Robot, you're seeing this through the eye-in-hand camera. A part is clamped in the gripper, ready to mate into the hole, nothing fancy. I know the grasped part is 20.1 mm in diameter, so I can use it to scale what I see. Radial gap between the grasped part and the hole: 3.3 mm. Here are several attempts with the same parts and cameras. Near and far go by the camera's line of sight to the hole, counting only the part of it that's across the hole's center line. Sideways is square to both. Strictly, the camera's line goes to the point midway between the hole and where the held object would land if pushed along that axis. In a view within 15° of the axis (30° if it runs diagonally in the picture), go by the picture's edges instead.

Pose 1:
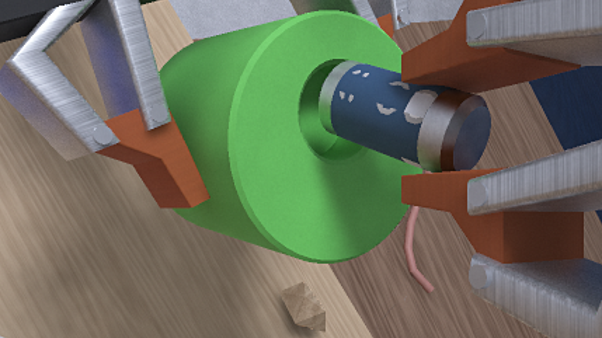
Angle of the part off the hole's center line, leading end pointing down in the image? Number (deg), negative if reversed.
-16
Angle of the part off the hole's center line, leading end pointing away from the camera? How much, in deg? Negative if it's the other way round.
-11
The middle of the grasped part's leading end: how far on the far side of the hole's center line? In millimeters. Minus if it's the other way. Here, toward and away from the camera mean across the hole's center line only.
-4
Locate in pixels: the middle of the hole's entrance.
[341, 112]
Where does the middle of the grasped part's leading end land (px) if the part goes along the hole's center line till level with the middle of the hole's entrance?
[329, 96]

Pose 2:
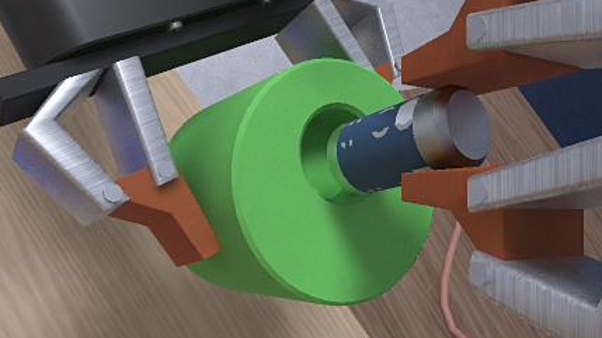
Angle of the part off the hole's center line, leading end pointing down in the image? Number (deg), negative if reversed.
4
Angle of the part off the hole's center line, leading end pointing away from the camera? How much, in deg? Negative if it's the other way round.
-6
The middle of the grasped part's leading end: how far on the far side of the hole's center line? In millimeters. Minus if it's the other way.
-1
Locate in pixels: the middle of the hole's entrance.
[343, 154]
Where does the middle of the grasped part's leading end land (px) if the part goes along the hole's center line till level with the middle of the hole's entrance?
[342, 162]

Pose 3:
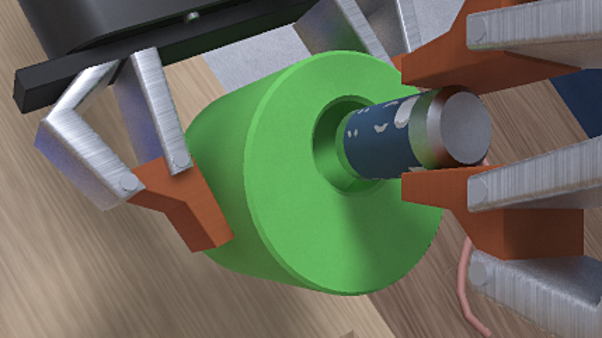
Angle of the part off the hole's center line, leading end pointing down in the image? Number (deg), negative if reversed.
0
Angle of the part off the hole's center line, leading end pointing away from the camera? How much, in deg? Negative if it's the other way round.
0
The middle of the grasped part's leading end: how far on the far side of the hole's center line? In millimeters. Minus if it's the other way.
0
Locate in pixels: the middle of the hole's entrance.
[355, 146]
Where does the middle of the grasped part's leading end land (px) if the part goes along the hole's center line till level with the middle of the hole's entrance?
[355, 146]

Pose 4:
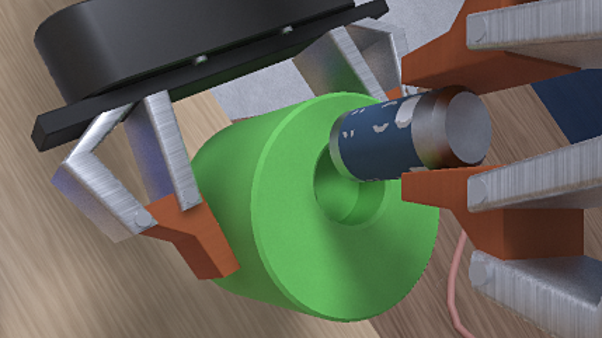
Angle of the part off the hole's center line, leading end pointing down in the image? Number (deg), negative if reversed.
0
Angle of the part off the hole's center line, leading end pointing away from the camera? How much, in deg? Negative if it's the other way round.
-4
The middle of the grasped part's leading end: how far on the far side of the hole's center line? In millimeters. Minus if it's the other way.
-8
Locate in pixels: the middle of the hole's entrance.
[354, 181]
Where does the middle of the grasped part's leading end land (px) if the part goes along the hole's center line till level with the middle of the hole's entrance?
[328, 150]

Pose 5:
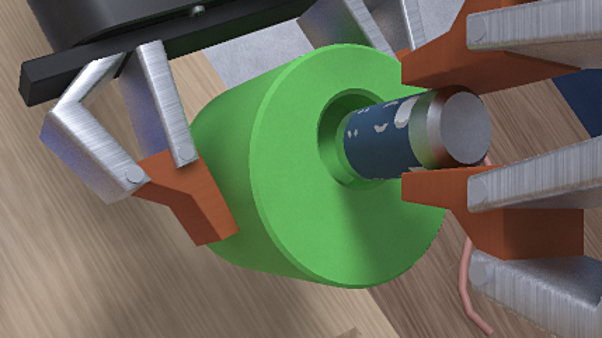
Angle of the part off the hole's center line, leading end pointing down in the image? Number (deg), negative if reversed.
0
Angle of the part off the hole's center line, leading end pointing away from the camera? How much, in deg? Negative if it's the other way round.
0
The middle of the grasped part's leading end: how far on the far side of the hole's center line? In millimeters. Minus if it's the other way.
-2
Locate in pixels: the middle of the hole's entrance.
[360, 139]
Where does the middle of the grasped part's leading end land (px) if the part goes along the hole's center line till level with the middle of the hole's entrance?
[356, 146]

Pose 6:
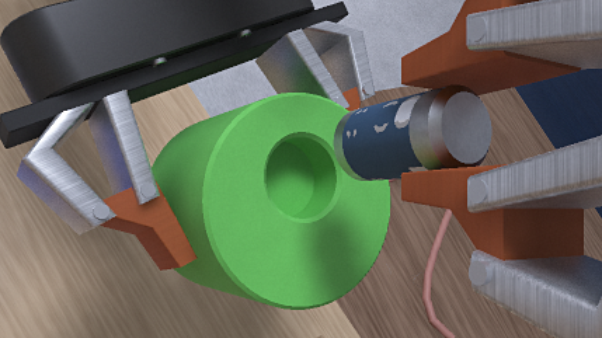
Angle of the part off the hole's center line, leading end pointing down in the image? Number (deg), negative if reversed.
0
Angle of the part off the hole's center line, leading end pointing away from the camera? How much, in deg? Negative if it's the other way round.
0
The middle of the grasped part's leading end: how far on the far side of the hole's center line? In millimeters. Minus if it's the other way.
1
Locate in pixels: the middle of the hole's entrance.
[304, 177]
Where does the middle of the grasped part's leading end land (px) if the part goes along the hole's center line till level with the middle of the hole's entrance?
[305, 154]

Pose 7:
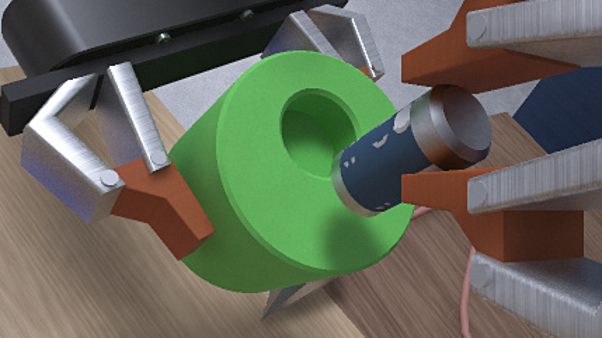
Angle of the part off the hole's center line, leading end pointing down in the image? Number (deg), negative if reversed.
5
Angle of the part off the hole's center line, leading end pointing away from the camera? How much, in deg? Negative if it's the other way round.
-9
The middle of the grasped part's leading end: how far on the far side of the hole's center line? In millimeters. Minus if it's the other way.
-9
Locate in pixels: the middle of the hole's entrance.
[322, 133]
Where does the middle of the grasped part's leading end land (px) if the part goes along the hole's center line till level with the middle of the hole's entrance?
[328, 197]

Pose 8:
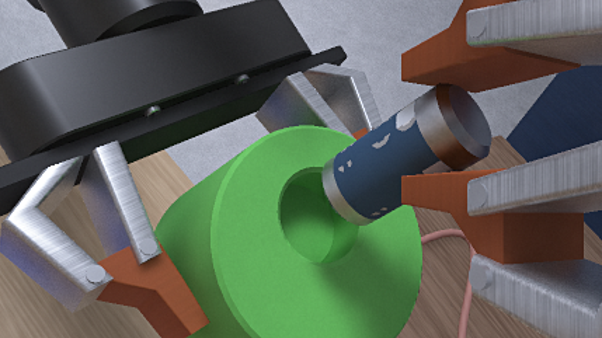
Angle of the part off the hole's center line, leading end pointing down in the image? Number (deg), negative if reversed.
8
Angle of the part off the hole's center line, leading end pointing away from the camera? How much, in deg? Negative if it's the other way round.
-19
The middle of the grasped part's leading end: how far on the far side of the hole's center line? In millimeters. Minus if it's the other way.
0
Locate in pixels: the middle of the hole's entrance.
[323, 216]
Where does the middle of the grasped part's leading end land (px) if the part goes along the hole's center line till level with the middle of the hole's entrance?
[318, 206]
